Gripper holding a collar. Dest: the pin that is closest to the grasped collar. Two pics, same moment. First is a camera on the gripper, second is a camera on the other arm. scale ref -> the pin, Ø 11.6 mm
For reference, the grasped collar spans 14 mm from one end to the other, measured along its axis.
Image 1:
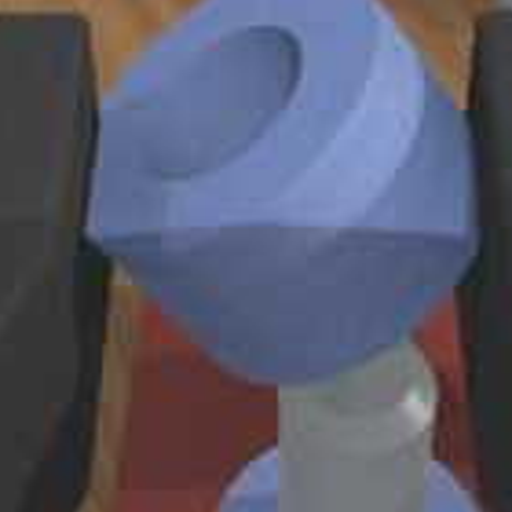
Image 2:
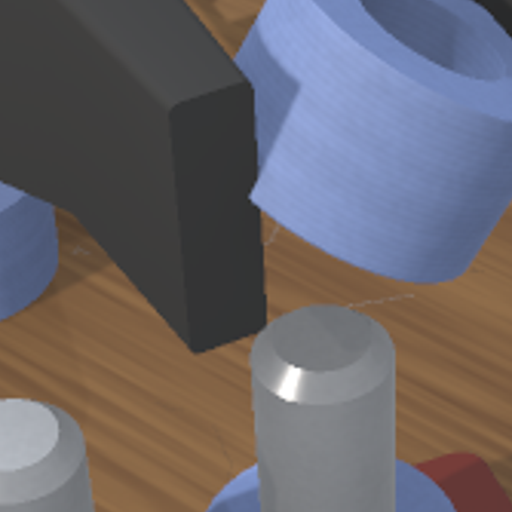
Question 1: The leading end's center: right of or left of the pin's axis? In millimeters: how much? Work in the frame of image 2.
Right, 1.5 mm
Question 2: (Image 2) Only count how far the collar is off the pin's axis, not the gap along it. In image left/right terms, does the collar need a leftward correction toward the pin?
Yes
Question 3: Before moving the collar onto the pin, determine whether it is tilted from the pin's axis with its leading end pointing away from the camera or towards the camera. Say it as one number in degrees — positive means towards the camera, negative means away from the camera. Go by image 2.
+13
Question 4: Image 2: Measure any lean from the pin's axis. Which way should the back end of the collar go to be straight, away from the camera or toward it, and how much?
Toward the camera, 13 degrees.
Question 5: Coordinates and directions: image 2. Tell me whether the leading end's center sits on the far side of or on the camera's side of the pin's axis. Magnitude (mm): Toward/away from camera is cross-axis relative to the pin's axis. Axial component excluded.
Far side, 0.6 mm
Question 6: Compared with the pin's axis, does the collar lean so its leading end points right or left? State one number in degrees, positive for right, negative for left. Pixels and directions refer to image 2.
-31
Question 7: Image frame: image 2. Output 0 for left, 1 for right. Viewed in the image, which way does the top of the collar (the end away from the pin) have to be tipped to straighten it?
0
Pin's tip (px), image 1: (358, 372)
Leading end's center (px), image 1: (340, 237)
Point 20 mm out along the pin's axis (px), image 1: (368, 181)
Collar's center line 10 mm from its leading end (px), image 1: (257, 144)
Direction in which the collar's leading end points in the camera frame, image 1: [0.57, 0.65, 0.50]
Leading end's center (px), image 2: (336, 190)
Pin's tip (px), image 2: (321, 337)
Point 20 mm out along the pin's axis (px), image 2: (314, 137)
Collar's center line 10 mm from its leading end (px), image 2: (402, 80)
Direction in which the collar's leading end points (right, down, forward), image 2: [-0.45, 0.73, 0.51]
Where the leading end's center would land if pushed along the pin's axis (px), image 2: (340, 332)
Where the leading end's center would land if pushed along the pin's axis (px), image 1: (336, 370)
